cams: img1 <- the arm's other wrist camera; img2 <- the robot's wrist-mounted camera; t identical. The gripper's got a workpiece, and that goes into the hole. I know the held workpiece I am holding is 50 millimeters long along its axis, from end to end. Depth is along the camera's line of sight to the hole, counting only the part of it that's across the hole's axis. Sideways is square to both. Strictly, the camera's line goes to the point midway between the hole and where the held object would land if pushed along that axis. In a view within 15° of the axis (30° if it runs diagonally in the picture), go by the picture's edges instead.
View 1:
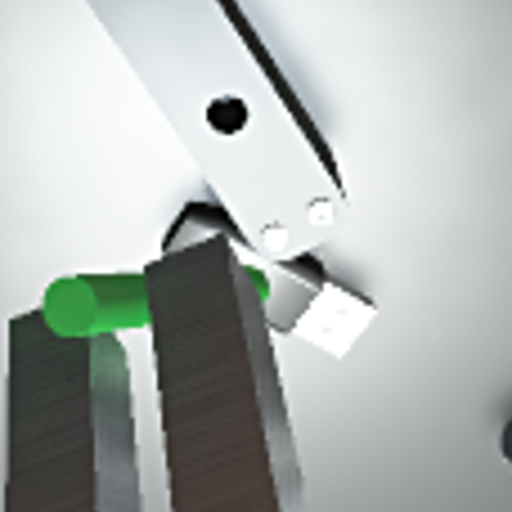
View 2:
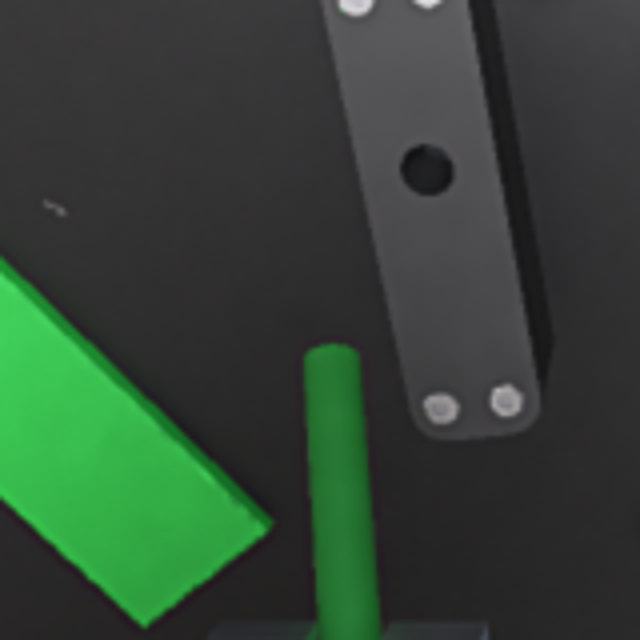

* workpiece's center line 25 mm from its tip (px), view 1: (173, 295)
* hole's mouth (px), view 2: (427, 170)
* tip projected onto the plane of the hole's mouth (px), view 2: (422, 172)
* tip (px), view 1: (248, 287)
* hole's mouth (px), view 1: (227, 114)
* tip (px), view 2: (332, 361)
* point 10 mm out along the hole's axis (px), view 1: (229, 136)
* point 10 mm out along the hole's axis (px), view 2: (415, 194)
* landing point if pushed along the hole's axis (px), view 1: (230, 112)
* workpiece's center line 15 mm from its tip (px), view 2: (340, 489)

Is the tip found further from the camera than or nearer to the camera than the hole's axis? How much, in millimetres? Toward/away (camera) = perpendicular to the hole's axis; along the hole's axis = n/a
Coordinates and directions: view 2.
0.5 mm further
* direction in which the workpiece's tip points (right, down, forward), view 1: [0.43, 0.09, 0.90]

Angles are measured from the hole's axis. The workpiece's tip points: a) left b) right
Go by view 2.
a

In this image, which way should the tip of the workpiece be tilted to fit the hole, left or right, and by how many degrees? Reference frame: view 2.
Right, 23.2 degrees

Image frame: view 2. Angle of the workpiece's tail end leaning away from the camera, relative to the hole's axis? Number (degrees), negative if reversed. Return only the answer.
+24.9

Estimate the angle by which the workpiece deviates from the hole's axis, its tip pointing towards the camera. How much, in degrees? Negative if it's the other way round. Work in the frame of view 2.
+24.9
